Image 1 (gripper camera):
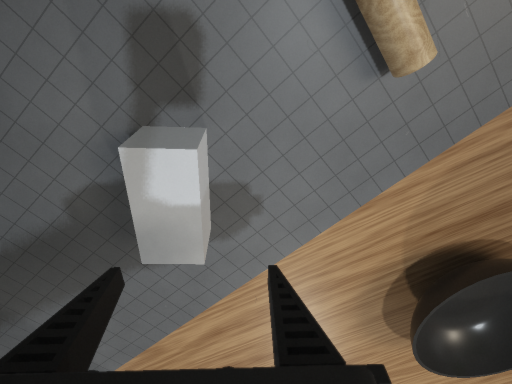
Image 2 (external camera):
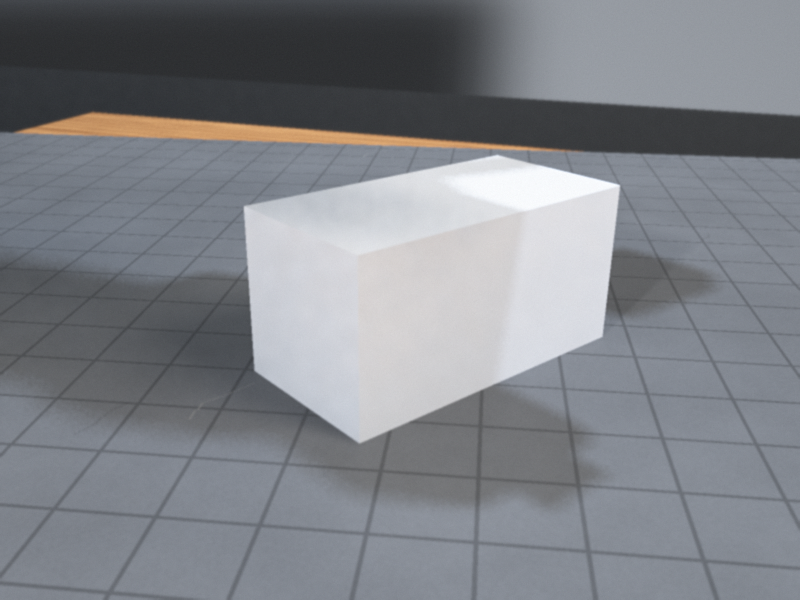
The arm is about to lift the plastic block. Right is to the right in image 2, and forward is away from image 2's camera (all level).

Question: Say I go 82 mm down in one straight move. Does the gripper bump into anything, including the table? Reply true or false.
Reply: true
